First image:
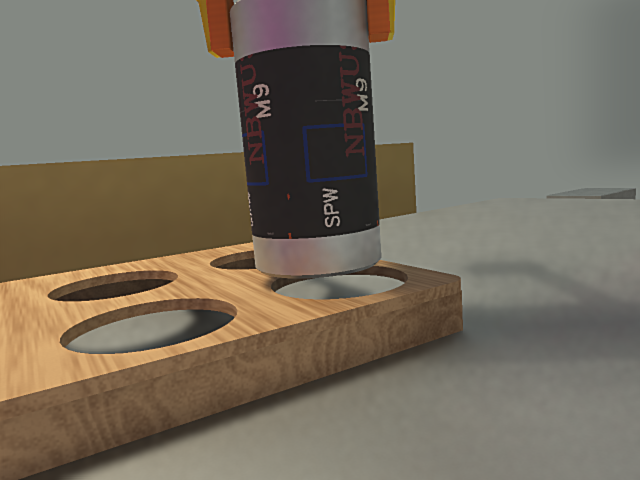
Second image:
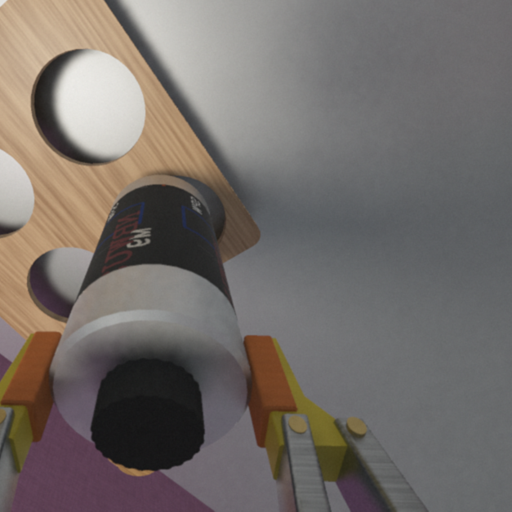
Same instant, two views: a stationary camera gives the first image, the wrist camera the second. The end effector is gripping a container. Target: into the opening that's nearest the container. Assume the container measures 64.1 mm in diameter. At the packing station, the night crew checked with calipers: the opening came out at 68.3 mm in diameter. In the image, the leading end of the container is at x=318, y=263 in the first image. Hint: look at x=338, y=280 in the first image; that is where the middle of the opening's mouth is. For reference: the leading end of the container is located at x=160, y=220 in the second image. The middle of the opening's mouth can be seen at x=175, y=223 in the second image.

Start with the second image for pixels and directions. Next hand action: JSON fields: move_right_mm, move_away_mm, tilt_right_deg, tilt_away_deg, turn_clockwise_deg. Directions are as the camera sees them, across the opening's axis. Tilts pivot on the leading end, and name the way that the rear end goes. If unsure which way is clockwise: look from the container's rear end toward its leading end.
{"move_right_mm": 10.0, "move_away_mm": 5.7, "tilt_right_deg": 0, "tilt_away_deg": 0, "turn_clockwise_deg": 0}
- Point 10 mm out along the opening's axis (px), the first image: x=337, y=260
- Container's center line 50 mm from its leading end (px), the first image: x=310, y=165
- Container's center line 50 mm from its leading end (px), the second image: x=157, y=263
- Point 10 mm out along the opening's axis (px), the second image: x=175, y=230
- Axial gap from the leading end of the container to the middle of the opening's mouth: 7.7 mm
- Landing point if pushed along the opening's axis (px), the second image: x=160, y=215
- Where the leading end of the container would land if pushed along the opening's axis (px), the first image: x=319, y=278
